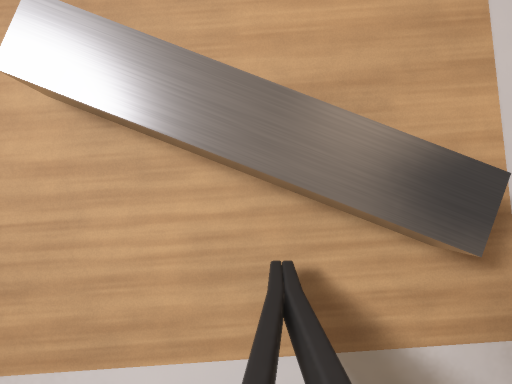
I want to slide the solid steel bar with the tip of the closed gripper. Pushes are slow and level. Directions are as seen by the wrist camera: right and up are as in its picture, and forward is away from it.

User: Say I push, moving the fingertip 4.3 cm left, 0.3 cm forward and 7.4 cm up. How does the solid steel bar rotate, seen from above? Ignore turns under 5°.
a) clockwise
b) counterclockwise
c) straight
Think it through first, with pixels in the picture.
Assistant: The push goes from (281, 277) to (186, 112).
In the picture, it goes mostly up.
The center of mass is at (249, 129).
The push's line passes left of the center of mass.
Pushing up, left of the center of mass, turns it clockwise.
Answer: a

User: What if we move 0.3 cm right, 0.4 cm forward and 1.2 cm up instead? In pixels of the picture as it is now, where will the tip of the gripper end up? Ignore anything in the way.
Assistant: (287, 247)
